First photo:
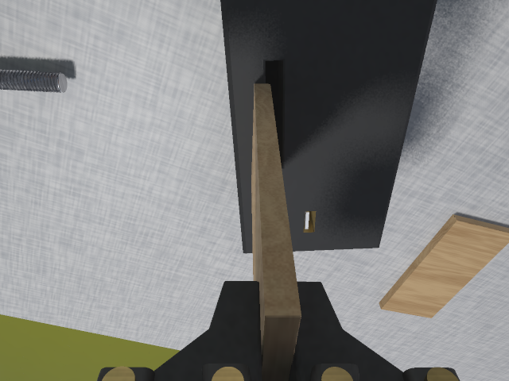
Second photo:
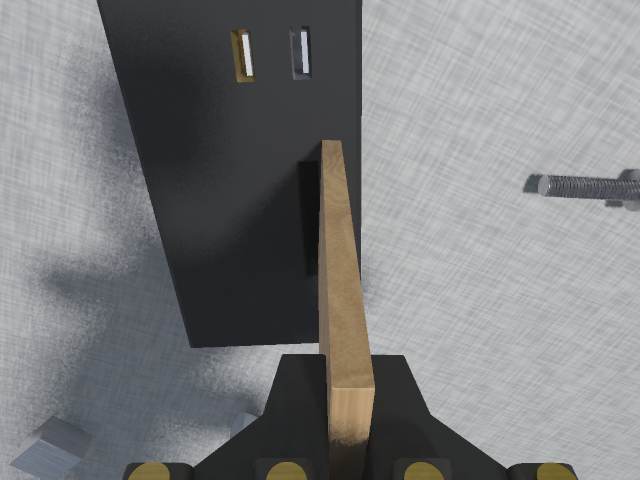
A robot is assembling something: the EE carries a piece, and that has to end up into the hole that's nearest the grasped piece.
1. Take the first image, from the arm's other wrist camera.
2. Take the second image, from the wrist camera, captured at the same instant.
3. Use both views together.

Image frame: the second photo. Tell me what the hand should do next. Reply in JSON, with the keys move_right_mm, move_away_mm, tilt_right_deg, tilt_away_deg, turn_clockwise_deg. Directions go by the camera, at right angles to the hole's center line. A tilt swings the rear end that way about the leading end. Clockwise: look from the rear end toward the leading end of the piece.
{"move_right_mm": -5.2, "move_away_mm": 6.7, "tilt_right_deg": 0, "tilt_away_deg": 1, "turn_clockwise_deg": -4}
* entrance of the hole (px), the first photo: (274, 119)
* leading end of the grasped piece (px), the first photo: (259, 137)
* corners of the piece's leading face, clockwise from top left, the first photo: (254, 83), (270, 83), (264, 182), (251, 181)
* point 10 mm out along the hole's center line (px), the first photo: (276, 133)
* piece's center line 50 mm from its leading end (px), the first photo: (265, 238)
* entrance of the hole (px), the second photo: (311, 223)
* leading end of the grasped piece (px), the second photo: (328, 204)
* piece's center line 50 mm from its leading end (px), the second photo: (334, 318)
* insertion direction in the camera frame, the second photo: [-0.01, -0.54, 0.84]
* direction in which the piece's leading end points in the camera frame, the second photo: [-0.01, -0.53, 0.85]
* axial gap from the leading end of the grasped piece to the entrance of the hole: 0.4 mm
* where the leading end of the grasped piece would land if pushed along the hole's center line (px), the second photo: (328, 204)
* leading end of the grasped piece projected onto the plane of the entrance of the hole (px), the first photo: (259, 136)
